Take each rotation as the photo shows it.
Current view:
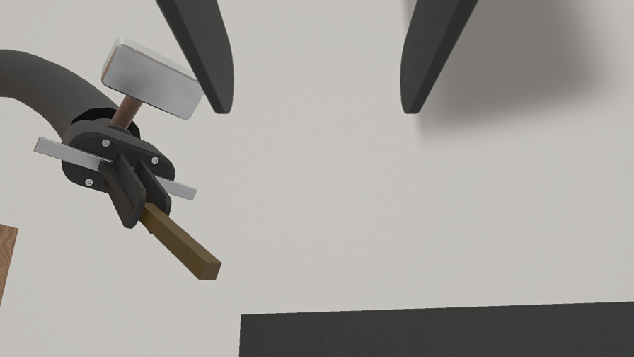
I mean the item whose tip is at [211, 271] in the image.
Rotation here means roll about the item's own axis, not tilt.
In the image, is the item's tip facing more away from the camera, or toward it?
Toward
